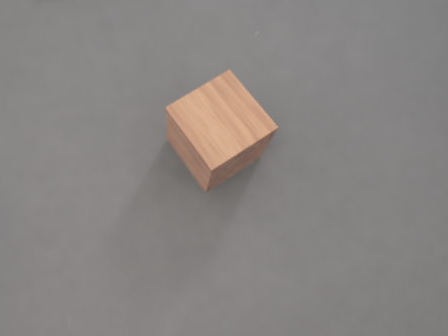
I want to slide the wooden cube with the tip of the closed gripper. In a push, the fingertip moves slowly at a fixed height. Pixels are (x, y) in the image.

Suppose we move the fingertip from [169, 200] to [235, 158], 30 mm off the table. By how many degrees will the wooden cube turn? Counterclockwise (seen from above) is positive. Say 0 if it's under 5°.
30
